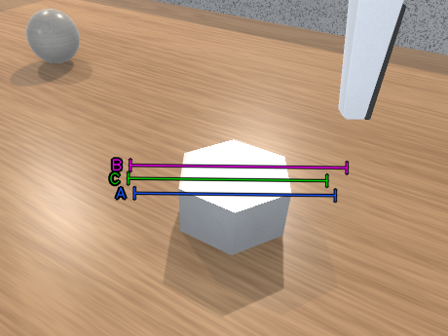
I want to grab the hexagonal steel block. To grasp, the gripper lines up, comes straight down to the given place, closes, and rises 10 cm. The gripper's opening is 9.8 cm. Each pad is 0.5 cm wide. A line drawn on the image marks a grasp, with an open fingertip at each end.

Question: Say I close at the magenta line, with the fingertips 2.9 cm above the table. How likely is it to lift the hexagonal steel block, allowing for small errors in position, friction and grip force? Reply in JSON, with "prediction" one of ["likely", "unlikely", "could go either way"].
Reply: {"prediction": "unlikely"}
